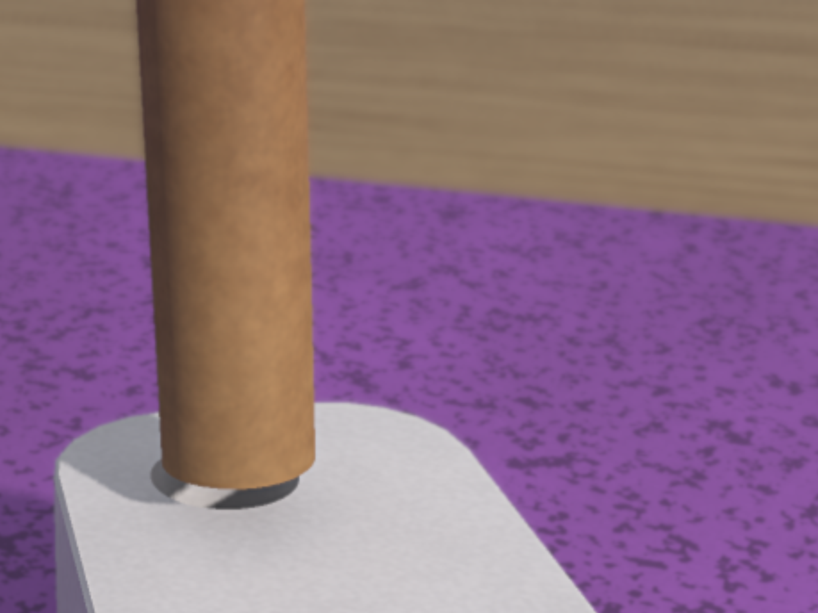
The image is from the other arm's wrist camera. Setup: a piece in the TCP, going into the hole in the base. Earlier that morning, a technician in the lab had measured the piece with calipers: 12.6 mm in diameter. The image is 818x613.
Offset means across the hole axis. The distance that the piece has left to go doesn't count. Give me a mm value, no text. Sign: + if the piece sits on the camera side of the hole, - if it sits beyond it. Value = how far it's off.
6.1

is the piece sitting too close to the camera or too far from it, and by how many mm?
too close to the camera, 6.1 mm

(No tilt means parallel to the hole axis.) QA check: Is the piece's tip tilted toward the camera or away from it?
The tip is tilted 2.9° toward the camera.

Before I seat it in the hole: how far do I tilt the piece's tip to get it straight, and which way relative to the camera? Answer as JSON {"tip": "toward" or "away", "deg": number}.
{"tip": "away", "deg": 2.9}

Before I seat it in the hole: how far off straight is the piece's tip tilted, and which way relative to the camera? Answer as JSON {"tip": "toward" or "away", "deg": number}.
{"tip": "toward", "deg": 2.9}

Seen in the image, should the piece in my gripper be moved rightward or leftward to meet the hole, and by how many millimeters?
Leftward, 1.1 mm

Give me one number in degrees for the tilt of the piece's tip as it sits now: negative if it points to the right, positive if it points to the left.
-3.5°

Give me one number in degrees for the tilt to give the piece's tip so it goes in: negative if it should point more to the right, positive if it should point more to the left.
+3.5°
